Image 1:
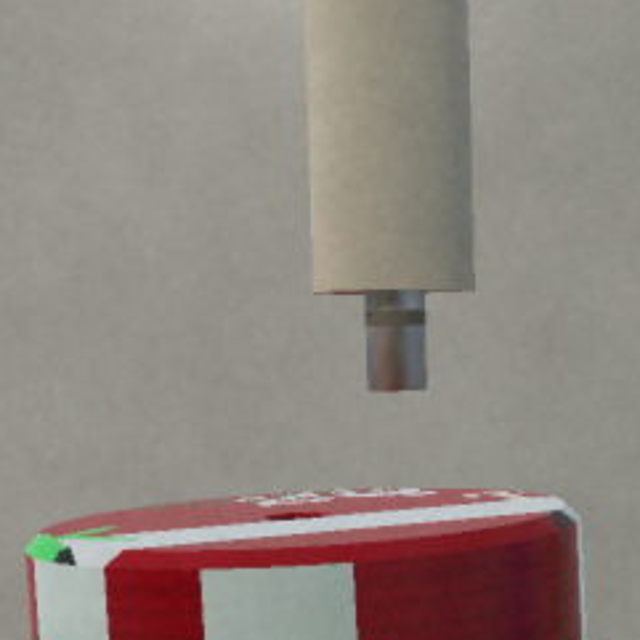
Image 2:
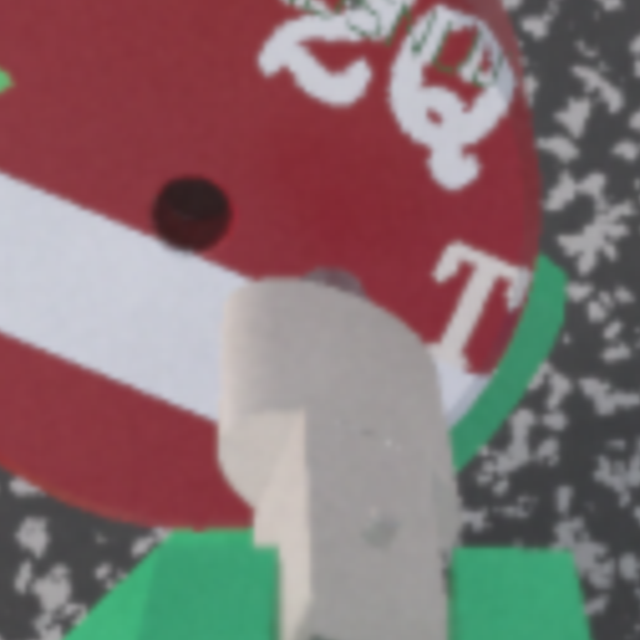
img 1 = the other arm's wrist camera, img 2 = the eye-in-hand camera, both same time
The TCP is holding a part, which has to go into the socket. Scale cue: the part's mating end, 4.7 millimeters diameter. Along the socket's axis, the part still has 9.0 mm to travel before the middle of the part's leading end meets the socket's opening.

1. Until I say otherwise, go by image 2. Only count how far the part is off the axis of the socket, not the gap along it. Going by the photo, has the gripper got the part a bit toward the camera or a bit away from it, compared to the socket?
A bit away from the camera, 1.7 mm.

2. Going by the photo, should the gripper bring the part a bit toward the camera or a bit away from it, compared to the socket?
A bit toward the camera, 1.7 mm.

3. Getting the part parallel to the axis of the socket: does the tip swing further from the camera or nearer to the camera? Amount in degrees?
0°

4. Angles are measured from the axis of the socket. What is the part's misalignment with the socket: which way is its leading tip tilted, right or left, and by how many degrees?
Left, 2 degrees

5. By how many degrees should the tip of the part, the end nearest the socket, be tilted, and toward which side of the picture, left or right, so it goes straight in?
2° to the right

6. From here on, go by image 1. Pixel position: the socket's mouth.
(297, 515)

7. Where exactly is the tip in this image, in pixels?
(397, 390)

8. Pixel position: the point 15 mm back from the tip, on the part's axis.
(392, 198)

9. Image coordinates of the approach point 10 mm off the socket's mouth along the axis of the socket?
(290, 385)

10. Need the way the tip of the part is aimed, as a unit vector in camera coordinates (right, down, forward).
[0.03, 1.00, 0.06]

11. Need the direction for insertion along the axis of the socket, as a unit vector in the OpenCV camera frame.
[0.06, 1.00, 0.08]

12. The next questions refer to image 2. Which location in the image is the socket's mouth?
(192, 216)

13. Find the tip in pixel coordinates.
(328, 304)

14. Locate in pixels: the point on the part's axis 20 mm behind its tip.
(336, 418)

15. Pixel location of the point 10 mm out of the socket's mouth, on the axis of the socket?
(182, 263)

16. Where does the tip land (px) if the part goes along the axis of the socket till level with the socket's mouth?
(330, 259)

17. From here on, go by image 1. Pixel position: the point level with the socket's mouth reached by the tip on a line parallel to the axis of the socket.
(403, 505)
